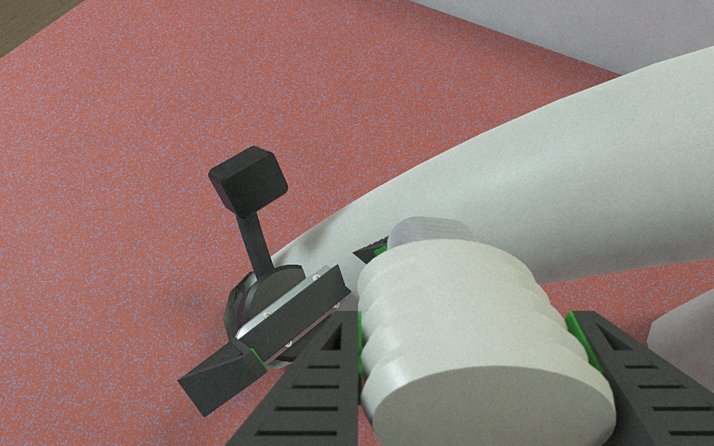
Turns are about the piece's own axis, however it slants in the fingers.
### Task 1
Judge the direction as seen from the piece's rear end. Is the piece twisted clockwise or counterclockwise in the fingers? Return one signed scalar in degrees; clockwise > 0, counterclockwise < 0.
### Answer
7

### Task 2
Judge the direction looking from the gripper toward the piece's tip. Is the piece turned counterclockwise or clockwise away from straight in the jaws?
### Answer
clockwise

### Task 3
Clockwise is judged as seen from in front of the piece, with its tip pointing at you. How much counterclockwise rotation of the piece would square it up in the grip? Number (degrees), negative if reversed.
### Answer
-7
